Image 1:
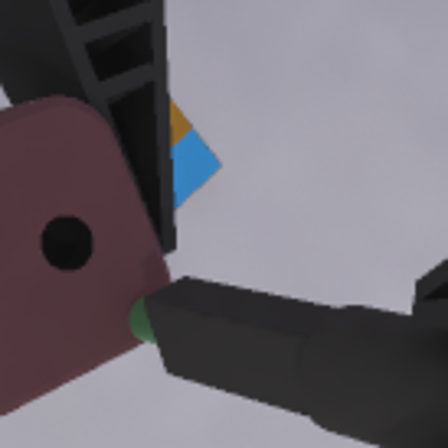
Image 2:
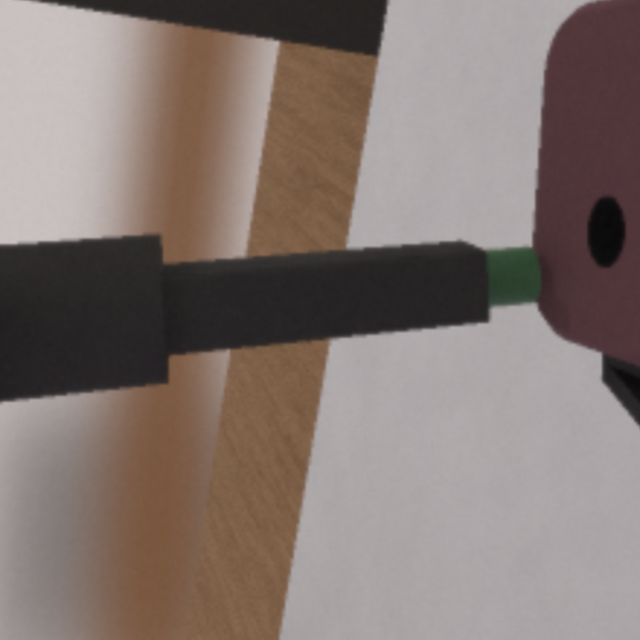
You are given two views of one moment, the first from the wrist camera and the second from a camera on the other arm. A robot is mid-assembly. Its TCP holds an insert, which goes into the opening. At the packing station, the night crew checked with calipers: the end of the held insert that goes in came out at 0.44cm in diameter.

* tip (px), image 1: (147, 317)
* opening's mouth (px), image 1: (67, 243)
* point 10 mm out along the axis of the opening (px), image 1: (113, 243)
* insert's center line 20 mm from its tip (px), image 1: (290, 354)
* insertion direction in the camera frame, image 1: [-0.56, -0.11, 0.82]
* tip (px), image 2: (532, 274)
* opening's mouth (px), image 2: (605, 231)
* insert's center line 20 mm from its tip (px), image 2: (264, 298)
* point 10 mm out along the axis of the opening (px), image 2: (475, 226)
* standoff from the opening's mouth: 1 mm
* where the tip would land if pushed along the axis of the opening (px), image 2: (538, 274)
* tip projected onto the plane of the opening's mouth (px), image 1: (145, 317)
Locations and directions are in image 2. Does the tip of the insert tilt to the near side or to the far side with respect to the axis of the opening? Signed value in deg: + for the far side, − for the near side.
-10
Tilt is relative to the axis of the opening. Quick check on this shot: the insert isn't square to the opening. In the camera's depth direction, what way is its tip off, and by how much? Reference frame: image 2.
Toward the camera, 10°
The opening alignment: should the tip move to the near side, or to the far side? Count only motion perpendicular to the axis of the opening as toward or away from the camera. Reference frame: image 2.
near side
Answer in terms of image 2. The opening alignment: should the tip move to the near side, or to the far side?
near side
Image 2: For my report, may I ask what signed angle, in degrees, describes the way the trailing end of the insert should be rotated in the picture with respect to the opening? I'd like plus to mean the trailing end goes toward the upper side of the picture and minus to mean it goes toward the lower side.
+6°
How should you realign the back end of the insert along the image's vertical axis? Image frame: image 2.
Tilt it up
